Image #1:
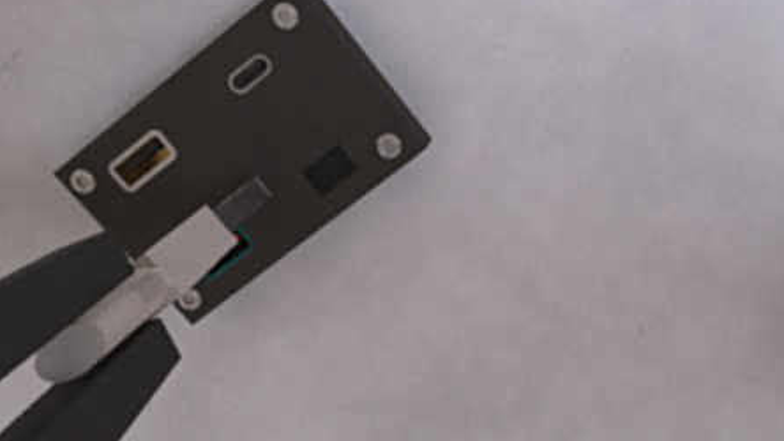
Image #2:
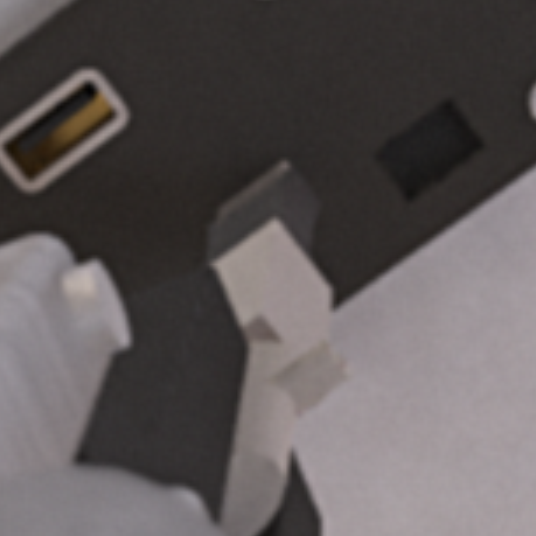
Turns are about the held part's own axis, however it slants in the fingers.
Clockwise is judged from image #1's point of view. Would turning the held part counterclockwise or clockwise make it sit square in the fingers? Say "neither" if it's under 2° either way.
Clockwise
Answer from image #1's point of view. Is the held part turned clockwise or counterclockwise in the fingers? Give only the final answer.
Counterclockwise
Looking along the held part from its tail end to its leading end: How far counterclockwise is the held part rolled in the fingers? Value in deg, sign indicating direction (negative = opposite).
15.4
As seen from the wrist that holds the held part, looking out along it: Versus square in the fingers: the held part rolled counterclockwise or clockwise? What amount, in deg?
Counterclockwise, 15.4°
